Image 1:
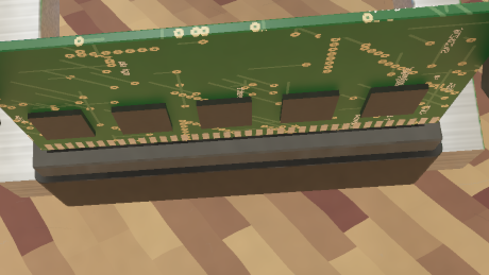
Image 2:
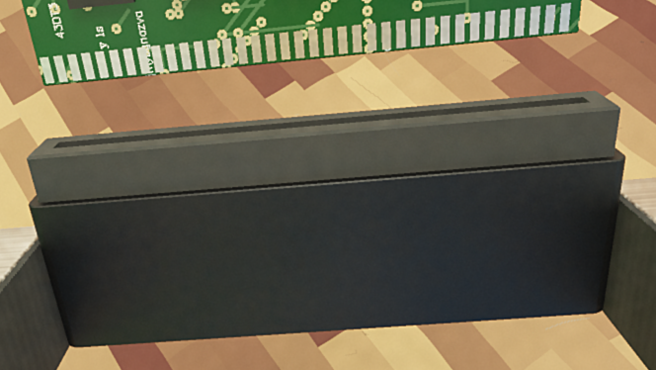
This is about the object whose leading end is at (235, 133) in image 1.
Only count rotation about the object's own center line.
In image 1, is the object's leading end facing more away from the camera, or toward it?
Away

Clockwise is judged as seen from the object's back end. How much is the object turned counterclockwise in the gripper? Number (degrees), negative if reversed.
0

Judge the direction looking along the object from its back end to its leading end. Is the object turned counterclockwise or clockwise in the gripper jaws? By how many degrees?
0°
